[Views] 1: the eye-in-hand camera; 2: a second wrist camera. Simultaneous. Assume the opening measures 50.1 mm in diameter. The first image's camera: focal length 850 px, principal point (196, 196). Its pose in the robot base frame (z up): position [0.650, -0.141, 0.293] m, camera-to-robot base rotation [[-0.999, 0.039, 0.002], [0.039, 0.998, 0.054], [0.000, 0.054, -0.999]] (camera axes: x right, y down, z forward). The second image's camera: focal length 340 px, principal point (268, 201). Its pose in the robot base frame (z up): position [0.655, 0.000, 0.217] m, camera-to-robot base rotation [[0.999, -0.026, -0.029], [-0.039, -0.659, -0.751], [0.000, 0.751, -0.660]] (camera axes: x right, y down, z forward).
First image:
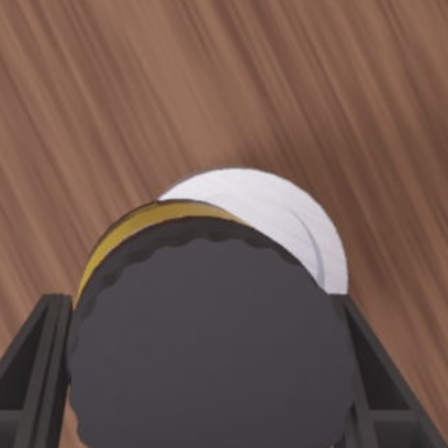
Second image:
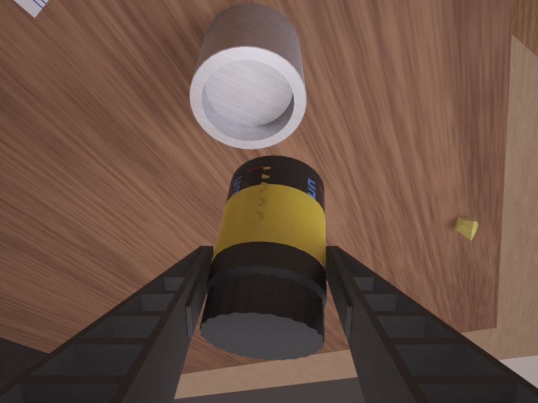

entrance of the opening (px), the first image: (236, 280)
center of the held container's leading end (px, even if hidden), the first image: (178, 293)
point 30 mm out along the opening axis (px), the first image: (241, 299)
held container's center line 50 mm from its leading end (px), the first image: (201, 351)
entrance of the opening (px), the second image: (248, 104)
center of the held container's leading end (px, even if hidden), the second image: (277, 188)
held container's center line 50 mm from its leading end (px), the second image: (266, 290)
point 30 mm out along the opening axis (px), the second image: (245, 139)
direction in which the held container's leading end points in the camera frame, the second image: [0.09, -0.74, 0.67]
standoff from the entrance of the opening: 57.0 mm
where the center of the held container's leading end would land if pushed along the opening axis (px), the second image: (275, 113)
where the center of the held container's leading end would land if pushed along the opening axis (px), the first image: (182, 259)
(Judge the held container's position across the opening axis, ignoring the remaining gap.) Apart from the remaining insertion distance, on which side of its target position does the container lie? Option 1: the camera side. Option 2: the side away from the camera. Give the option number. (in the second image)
2
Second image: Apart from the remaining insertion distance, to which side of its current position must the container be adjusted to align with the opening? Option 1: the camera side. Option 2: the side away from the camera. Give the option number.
1
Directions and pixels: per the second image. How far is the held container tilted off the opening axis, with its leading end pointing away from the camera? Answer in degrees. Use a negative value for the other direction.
0
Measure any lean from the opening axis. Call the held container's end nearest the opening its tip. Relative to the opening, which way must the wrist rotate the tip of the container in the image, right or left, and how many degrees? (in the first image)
Right, 5 degrees
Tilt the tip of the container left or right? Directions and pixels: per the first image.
Right
